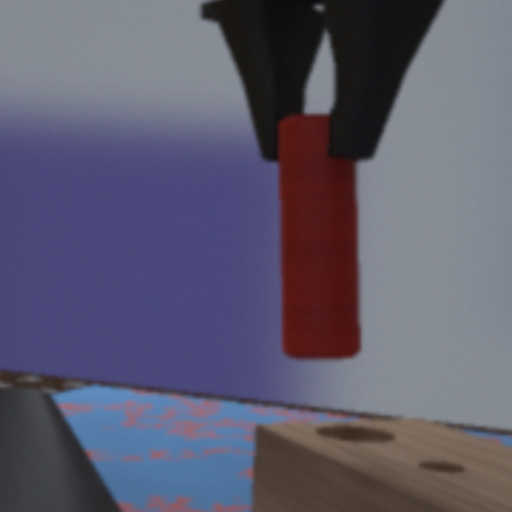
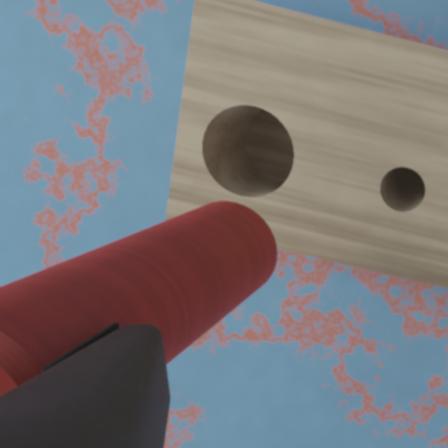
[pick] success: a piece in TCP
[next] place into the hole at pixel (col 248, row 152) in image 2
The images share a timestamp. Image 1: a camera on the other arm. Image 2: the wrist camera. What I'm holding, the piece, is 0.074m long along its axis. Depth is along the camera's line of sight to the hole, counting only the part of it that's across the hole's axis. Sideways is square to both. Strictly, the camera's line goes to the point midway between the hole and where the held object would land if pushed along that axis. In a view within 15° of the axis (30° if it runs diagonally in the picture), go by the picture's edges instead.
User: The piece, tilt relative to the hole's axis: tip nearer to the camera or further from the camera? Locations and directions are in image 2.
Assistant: Nearer
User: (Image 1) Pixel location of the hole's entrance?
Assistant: (355,433)
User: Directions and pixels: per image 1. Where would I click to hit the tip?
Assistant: (321,357)
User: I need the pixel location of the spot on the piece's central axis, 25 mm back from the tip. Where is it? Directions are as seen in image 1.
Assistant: (320,275)
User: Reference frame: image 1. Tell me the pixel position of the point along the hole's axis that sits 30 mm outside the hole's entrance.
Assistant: (360,341)
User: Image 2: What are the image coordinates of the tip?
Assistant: (233,246)
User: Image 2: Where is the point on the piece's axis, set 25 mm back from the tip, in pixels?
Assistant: (176,280)
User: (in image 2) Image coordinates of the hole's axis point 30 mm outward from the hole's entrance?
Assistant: (200,163)
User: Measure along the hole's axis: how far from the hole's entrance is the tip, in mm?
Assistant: 26 mm
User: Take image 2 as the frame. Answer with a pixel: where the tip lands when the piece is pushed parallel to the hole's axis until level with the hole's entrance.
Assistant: (268,224)
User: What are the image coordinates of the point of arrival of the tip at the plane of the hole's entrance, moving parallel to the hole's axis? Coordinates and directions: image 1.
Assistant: (317,442)
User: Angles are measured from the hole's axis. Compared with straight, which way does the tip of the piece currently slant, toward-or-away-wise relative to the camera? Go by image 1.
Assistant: Toward the camera
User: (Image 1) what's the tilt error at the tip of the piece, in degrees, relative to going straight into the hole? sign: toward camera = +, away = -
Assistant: +2°
